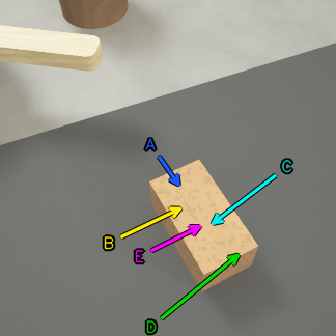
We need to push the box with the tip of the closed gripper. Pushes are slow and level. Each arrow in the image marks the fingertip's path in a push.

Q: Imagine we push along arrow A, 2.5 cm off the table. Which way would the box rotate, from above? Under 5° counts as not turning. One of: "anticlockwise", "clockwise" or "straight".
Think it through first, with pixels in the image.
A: The push goes from [159, 157] to [178, 184].
In the image, it goes mostly down.
The center of mass is at [200, 223]. Projected to the push's height, it's at [200, 217].
The push's line passes through the center of mass.
Pushing down, through the center of mass, slides it with almost no turn.
Answer: straight
